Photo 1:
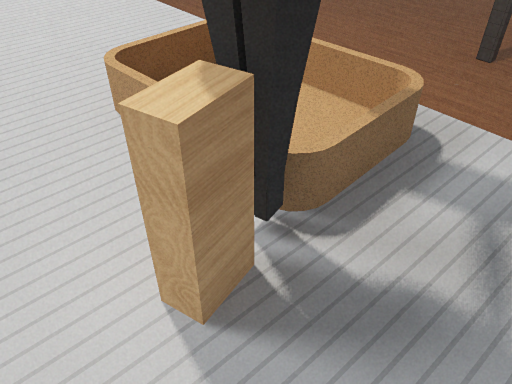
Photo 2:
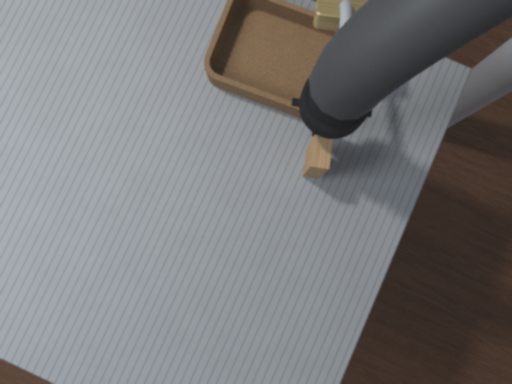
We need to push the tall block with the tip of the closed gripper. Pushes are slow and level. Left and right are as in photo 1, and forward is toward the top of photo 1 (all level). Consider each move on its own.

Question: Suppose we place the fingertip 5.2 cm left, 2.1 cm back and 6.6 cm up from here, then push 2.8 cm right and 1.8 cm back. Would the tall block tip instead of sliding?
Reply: Yes

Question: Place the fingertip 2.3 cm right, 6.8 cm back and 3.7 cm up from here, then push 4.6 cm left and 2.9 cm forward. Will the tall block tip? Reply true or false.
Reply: true

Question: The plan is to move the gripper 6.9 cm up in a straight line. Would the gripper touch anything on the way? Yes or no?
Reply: No

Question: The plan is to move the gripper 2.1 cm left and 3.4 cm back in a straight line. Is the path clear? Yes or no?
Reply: No

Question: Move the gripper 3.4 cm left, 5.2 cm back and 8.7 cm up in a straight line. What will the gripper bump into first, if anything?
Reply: The tall block
